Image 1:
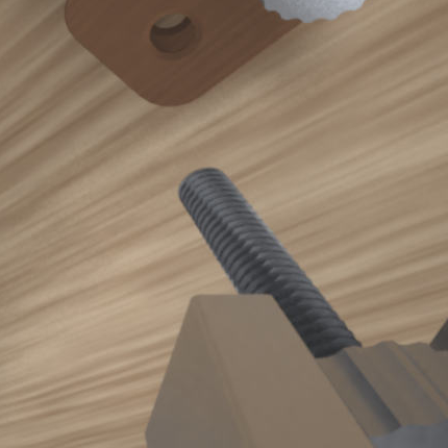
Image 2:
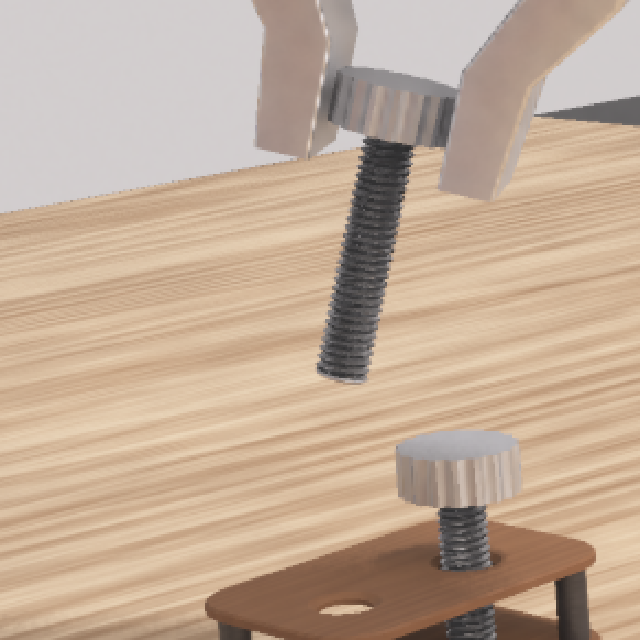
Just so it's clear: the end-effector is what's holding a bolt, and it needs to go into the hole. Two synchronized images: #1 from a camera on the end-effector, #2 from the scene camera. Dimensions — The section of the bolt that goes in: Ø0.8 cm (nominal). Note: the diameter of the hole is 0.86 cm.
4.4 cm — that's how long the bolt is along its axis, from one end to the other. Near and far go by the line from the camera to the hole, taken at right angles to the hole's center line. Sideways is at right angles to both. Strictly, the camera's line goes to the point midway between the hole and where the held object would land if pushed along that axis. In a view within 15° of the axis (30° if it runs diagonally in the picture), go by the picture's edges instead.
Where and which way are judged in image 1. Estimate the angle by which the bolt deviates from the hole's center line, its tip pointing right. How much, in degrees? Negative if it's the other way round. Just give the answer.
-15

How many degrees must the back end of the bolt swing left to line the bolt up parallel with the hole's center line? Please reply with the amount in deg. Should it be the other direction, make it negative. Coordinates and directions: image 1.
15

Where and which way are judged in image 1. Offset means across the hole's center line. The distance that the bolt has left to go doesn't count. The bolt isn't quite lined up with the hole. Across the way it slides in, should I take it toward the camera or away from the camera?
toward

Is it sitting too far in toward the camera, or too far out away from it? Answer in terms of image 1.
Too far out away from it
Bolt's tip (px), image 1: [202, 186]
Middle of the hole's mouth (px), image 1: [172, 35]
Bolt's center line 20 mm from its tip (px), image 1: [268, 281]
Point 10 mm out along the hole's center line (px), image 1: [176, 54]
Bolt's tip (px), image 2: [340, 376]
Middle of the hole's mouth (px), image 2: [344, 602]
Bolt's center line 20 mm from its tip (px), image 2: [368, 242]
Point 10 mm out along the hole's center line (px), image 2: [339, 537]
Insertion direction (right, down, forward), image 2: [0.08, 0.99, 0.09]
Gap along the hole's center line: 36.6 mm
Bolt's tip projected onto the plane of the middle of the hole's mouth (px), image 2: [360, 624]
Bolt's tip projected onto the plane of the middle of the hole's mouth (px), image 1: [181, 84]
